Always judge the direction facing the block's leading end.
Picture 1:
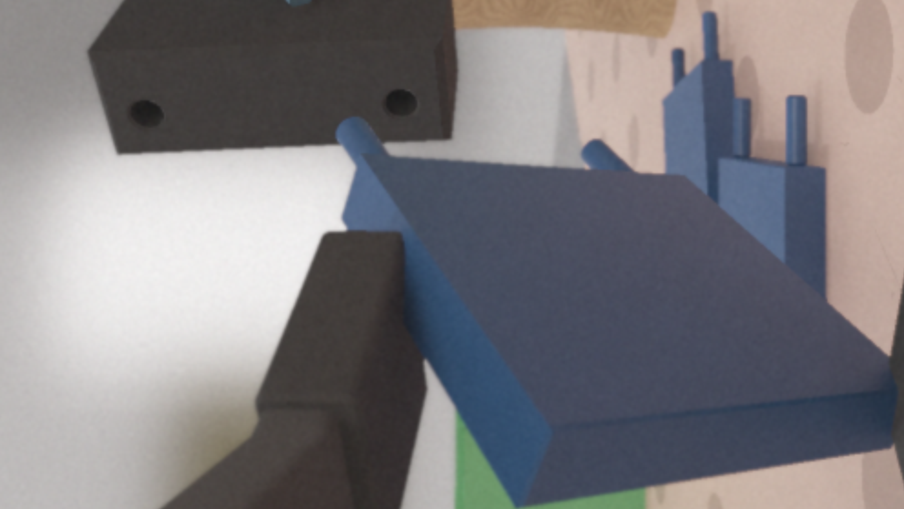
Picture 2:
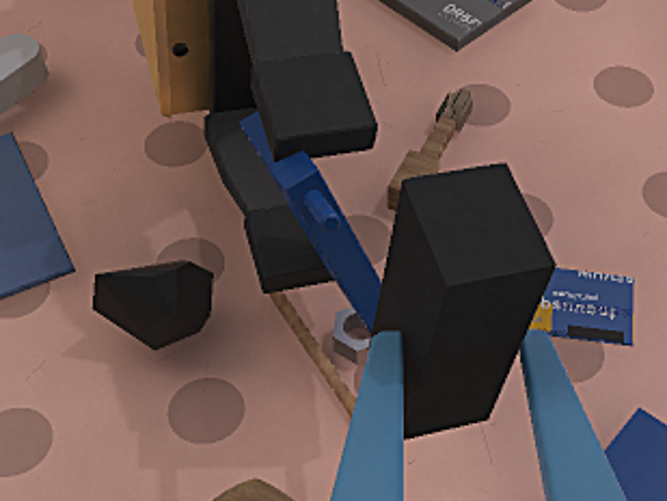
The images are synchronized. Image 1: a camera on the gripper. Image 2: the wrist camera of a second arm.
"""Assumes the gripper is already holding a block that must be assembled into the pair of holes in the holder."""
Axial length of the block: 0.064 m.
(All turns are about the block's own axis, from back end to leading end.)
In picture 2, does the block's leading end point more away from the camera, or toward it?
Toward
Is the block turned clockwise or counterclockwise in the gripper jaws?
Counterclockwise
